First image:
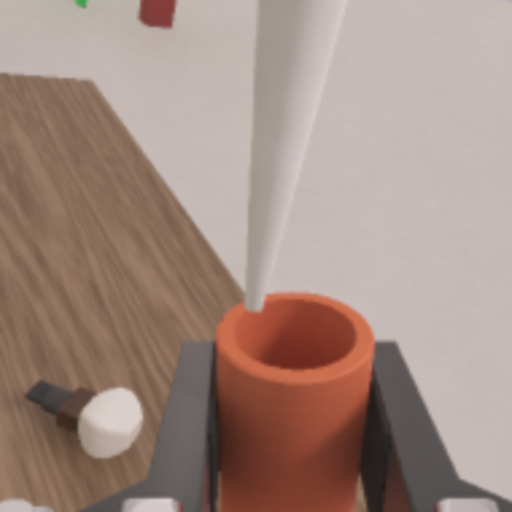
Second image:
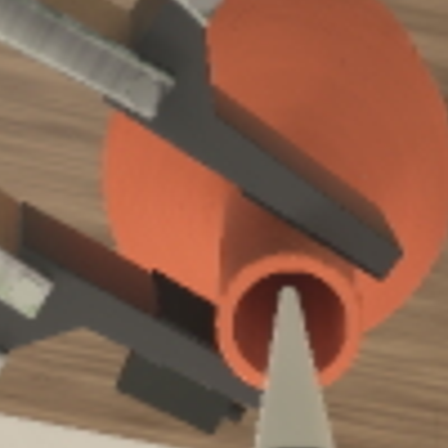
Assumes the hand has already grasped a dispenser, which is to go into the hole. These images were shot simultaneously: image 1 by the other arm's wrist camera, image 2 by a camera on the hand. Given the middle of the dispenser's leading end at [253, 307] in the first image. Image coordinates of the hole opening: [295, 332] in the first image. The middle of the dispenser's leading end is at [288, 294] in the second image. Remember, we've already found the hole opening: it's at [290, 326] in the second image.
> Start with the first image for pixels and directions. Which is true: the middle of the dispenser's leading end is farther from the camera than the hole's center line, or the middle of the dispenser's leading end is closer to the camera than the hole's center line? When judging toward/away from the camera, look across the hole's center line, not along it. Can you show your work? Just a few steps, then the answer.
The first image: tip at [253, 307], hole at [295, 332]
The second image: tip at [288, 294], hole at [290, 326]
Let g be the gap along the axis, d the offset away from the first image's camera, and s the offset to the right in the first image
s ≈ -5.9 mm
In the first image it looks 3.1 mm out along the axis: 0.82 g + 0.57 d + 0.02 s = 3.1
In the second image it looks 0.1 mm across the axis (right is positive): 0.76 d - 0.65 s = 0.1
Solving: g = 7.3 mm, d = -4.9 mm
Answer: Closer

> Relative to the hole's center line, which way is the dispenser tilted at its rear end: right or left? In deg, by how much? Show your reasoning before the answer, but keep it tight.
Tip at [253, 307]
30 mm back along its center line: [289, 77]
If it were straight, that would be at [255, 81]
The difference has a component of 33.4 px right
At about 8.89 px/mm, that's 33.4 / 8.89 = 3.8 mm
Its rear end leans asin(3.8 / 30) = 7° that way, so its tip points left
Answer: 7 degrees right

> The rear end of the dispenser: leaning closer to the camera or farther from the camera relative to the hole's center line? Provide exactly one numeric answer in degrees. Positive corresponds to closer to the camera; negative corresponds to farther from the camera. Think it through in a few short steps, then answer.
If it were straight, the dispenser would be seen about 57° from end-on
It's seen about 62° from end-on
Its rear end leans 62 - 57 = 5° farther from the camera, so its tip points closer to the camera
Answer: -5
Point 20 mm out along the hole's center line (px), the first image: [301, 204]
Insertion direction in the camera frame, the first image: [-0.01, 0.80, 0.60]
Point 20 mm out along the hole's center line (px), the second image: [293, 379]
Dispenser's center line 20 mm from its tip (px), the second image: [291, 367]
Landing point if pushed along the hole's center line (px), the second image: [287, 277]
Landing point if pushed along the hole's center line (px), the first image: [252, 351]
